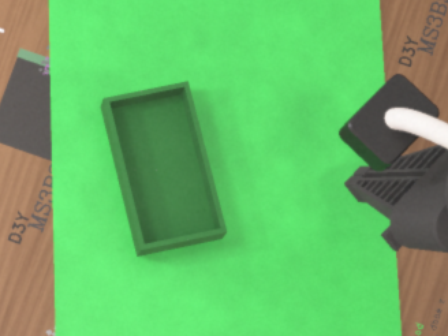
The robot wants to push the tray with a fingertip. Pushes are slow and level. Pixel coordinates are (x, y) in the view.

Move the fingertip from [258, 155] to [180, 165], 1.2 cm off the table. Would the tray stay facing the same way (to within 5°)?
Yes.
